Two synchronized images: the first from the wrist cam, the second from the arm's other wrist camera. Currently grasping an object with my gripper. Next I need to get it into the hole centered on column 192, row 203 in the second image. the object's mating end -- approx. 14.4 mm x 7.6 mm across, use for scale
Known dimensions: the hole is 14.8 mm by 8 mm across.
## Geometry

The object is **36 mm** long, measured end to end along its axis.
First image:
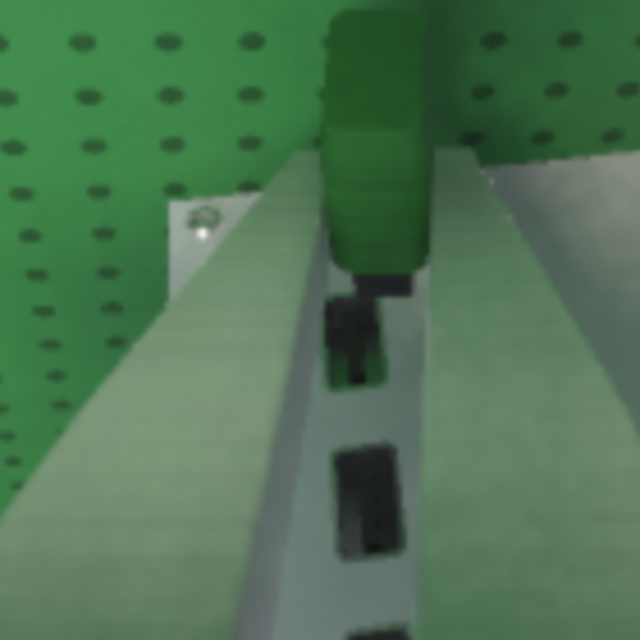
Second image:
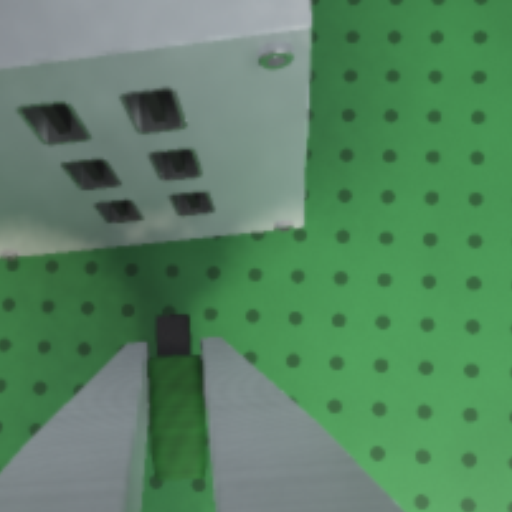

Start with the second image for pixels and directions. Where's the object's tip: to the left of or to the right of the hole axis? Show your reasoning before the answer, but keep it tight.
Tip at (173, 320), hole at (192, 203)
Gap along the axis ≈ 28.4 mm
Pushed straight in, it lands at (165, 201)
Its miss has a component of 26.8 px left
Scale that way ≈ 4.22 px/mm
Offset = 26.8 / 4.22 = 6.4 mm
Answer: left

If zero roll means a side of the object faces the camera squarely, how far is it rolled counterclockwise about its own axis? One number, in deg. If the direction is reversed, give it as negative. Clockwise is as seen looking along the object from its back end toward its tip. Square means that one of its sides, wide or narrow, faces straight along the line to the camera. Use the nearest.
2

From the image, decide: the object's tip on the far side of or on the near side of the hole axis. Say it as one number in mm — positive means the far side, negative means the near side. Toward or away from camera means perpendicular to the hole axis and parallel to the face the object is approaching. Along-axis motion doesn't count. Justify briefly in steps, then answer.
The second image: tip at (173, 320), hole at (192, 203)
The first image: tip at (385, 249), hole at (352, 340)
Let g be the gap along the axis, d the offset away from the second image's camera, and s the offset to the right in the second image
s ≈ -6.3 mm
In the second image it looks 25.9 mm out along the axis: 0.94 g + 0.33 d + 0.01 s = 25.9
In the first image it looks 10.7 mm out along the axis: 0.49 g + 0.86 d + 0.15 s = 10.7
Solving: g = 28.6 mm, d = -2.7 mm
Answer: -2.7

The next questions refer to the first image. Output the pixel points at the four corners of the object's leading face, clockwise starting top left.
(358, 203), (415, 203), (414, 298), (353, 298)

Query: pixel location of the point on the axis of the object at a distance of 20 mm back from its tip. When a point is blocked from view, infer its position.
(379, 156)

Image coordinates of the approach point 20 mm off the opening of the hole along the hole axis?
(342, 266)

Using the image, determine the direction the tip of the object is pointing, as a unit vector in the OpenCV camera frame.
[-0.01, 0.64, 0.77]

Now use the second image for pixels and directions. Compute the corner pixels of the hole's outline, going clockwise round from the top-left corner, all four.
(171, 195), (205, 191), (212, 211), (180, 215)

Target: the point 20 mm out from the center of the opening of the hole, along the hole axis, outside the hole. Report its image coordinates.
(198, 285)

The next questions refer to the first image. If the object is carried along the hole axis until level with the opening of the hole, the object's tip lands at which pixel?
(395, 357)

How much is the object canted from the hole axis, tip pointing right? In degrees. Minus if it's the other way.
-1
